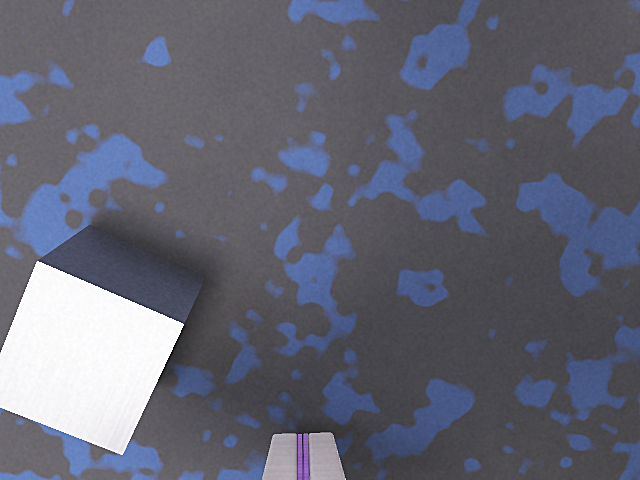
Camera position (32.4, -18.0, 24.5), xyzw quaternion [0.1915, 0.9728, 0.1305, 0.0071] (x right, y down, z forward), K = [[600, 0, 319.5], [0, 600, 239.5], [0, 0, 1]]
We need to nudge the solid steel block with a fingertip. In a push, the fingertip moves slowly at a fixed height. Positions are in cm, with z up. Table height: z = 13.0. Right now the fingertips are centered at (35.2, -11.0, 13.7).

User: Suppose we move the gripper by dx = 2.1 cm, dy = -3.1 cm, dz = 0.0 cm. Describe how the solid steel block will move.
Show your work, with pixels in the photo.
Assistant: The push goes from (303, 457) to (143, 369).
In the photo, it goes mostly left.
The center of mass is at (105, 332). Projected to the push's height, it's at (113, 321).
The push's line passes below the center of mass.
Pushing left, below the center of mass, turns it clockwise.
Answer: It slides, and turns clockwise by about 25° (seen from above).
